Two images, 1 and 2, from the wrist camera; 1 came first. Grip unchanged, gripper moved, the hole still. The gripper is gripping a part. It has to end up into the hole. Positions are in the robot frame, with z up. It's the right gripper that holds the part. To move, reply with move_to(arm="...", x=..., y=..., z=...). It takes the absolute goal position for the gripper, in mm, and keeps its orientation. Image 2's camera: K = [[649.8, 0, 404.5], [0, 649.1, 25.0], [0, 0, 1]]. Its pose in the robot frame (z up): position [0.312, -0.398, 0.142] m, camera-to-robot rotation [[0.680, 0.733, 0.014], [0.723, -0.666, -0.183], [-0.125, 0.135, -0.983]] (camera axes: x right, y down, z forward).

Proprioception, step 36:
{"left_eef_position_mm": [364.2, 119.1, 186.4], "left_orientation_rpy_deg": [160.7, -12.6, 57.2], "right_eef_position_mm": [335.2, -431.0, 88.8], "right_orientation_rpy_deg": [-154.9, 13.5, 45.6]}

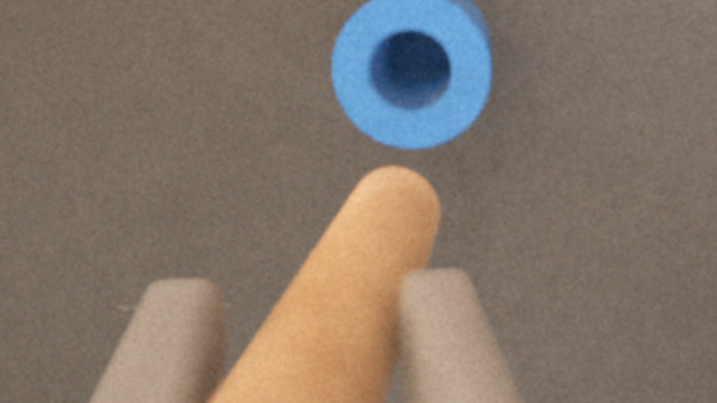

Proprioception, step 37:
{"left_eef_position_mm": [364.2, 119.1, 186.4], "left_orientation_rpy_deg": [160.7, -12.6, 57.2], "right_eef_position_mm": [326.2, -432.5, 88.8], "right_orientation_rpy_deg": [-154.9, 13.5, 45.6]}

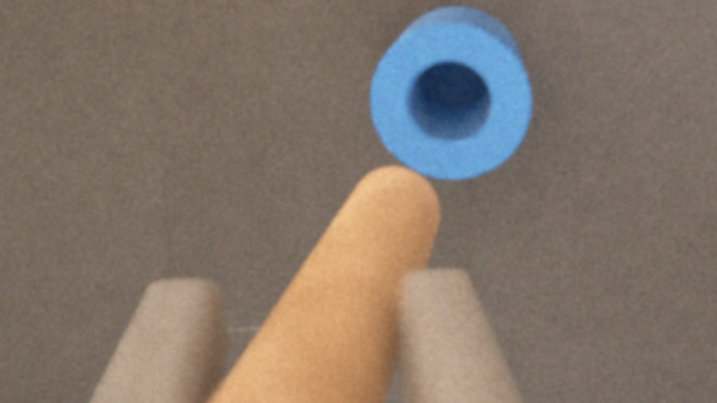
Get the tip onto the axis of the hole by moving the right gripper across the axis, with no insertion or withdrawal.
move_to(arm="right", x=325.0, y=-424.0, z=88.8)
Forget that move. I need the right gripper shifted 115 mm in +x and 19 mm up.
move_to(arm="right", x=441.2, y=-432.5, z=107.8)
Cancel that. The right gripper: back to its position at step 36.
move_to(arm="right", x=335.2, y=-431.0, z=88.8)
